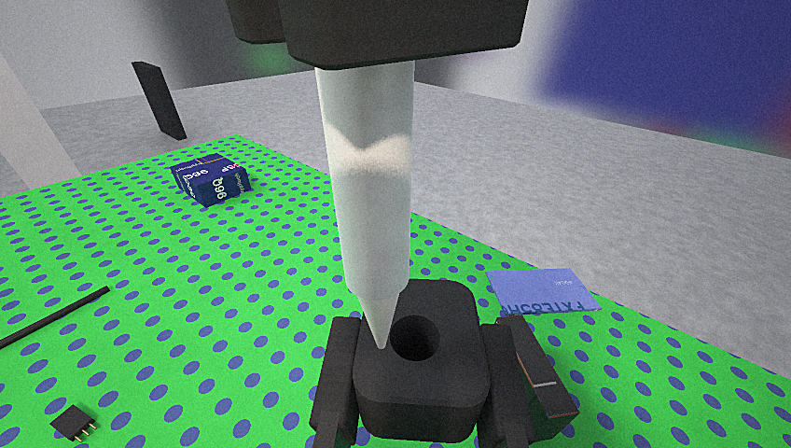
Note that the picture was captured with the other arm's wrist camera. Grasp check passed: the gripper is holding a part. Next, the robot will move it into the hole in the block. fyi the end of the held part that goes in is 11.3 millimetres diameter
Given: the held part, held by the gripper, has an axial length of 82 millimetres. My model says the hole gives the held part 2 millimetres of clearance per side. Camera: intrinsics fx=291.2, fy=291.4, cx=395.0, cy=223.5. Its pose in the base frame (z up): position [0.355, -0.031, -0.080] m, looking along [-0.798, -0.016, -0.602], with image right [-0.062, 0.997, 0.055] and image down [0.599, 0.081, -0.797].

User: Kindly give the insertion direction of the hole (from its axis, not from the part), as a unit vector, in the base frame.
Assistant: [0.00, 0.06, -1.00]
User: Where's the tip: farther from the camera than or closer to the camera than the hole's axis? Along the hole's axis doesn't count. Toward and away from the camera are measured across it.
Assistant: closer
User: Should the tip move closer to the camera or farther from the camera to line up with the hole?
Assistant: farther
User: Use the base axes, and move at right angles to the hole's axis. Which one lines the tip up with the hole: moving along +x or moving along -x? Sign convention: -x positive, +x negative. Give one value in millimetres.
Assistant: 7.1
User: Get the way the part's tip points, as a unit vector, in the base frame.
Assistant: [0.05, 0.07, -1.00]
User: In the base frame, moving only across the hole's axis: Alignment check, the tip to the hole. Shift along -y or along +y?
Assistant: +y
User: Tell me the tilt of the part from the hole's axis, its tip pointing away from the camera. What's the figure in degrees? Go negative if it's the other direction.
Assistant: -3
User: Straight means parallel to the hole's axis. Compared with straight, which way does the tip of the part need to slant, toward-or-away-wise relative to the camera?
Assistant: Away from the camera
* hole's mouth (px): [414, 336]
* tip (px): [381, 345]
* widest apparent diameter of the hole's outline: 51 px
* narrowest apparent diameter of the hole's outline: 46 px
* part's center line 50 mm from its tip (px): [371, 176]
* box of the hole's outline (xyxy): [389, 315, 440, 361]
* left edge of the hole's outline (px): [389, 336]
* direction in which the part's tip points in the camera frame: [0.01, 0.83, 0.56]
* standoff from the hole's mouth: 6.3 mm
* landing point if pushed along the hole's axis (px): [382, 357]
